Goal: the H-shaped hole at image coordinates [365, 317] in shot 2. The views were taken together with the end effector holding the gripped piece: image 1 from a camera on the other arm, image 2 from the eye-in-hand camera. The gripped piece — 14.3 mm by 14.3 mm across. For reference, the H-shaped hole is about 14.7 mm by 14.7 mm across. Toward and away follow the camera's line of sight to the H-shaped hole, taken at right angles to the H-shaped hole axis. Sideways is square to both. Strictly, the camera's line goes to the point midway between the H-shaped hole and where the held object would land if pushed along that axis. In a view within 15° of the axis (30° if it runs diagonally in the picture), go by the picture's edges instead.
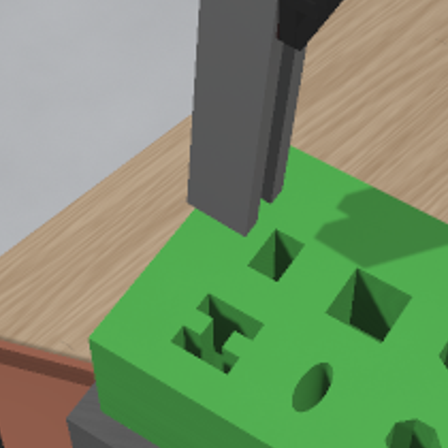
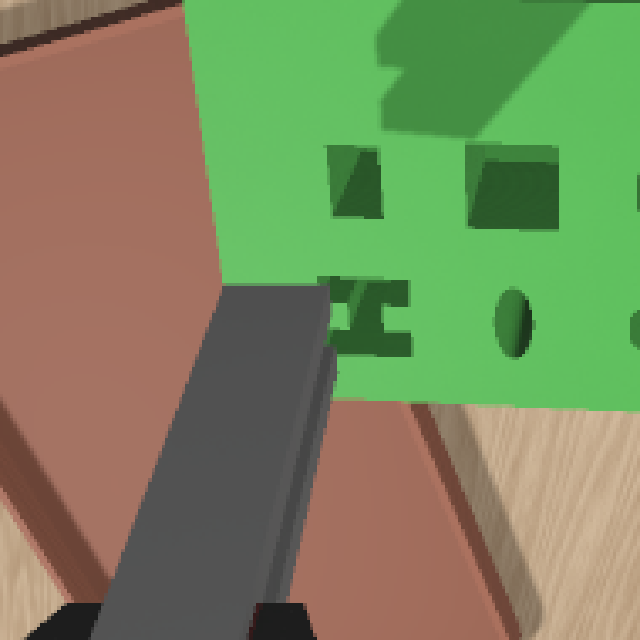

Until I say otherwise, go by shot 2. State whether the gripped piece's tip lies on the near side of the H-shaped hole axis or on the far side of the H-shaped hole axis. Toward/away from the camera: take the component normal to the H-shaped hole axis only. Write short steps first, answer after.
Shot 2: tip at [282, 329], H-shaped hole at [365, 317]
Shot 1: tip at [235, 196], H-shaped hole at [217, 332]
Let g be the gap along the axis, d the offset away from shot 2's camera, and s the offset to the right in shot 2
s ≈ -10.8 mm
In shot 2 it looks 5.4 mm out along the axis: 0.55 g + 0.84 d + 0.04 s = 5.4
In shot 1 it looks 27.8 mm out along the axis: 0.5 g - 0.46 d - 0.73 s = 27.8
Solving: g = 28.8 mm, d = -11.9 mm
So: near side
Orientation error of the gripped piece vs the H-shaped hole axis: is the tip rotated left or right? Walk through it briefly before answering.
Tip at [282, 329]
50 mm back along its center line: [211, 570]
If it were straight, that would be at [175, 569]
The difference has a component of 34.3 px right
At about 9.35 px/mm, that's 34.3 / 9.35 = 3.7 mm
Its rear end leans asin(3.7 / 50) = 4° that way, so its tip points left
So: left
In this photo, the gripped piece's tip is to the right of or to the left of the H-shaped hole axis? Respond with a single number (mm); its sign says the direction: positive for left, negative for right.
+10.8
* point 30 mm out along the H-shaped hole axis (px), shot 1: [215, 255]
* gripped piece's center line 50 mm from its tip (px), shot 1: [253, 38]
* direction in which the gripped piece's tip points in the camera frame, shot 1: [-0.08, 0.58, 0.81]
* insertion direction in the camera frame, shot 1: [-0.01, 0.62, 0.78]
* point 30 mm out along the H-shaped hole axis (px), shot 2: [327, 425]
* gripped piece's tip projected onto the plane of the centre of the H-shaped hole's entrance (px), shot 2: [325, 233]
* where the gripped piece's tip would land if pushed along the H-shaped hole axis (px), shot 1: [235, 272]
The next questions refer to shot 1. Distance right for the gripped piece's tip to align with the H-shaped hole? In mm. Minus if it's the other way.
-4.0
